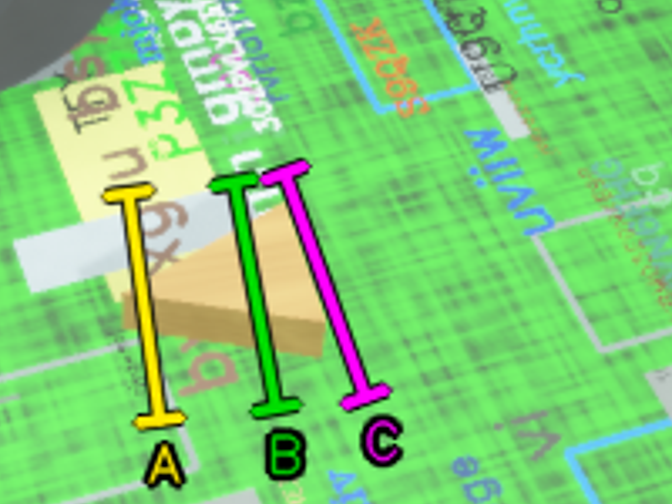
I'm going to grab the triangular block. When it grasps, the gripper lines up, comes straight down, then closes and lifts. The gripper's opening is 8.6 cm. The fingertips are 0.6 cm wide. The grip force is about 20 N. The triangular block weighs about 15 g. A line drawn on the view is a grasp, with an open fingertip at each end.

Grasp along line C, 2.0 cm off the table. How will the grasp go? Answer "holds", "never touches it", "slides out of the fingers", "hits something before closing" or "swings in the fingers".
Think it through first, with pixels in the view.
Open fingertips: (284, 173) and (365, 396)
Way in: clear.
Between the pads: nothing. They close 0.1 cm short of it.
Answer: never touches it
